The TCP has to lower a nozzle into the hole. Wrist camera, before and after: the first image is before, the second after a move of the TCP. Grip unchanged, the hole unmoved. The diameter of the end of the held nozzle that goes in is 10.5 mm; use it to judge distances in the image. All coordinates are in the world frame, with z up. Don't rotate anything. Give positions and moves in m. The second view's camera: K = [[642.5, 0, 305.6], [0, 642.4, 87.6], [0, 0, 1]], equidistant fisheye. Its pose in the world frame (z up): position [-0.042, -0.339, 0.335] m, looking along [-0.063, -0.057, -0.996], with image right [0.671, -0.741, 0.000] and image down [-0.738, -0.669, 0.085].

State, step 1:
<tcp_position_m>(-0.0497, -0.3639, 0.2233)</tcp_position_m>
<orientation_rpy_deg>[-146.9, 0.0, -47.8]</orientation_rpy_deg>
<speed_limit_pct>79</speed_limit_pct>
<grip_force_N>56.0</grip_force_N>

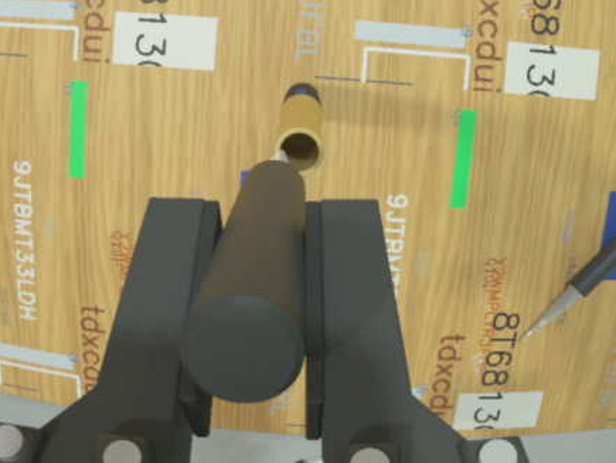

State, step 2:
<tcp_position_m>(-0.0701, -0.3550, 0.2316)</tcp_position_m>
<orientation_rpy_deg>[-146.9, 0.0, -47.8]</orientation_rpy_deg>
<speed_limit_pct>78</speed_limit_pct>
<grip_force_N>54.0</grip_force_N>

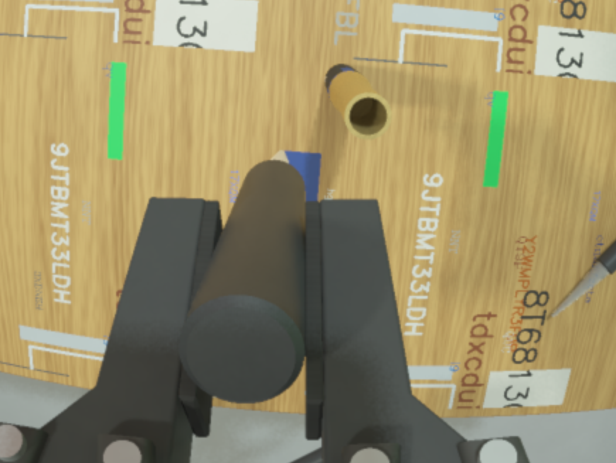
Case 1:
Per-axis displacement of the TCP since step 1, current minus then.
(-0.0204, 0.0089, 0.0083)
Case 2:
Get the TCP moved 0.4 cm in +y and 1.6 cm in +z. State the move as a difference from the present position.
(0.0000, 0.0040, 0.0160)
